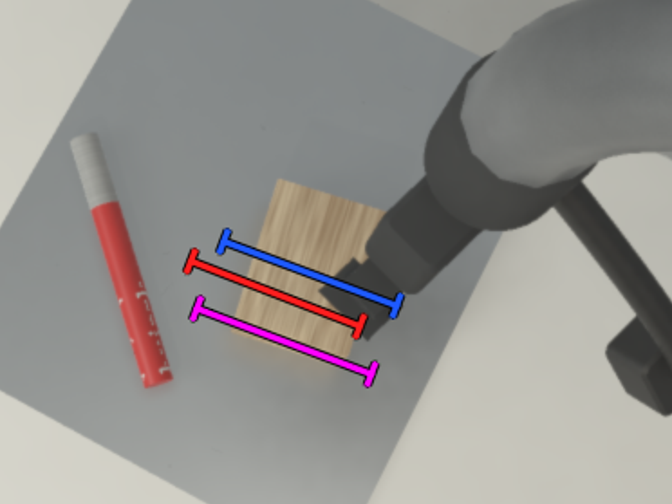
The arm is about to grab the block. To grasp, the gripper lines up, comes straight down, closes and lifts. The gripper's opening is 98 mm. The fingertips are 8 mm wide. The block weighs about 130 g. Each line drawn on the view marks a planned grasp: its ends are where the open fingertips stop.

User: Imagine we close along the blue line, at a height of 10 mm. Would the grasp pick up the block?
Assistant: Yes.
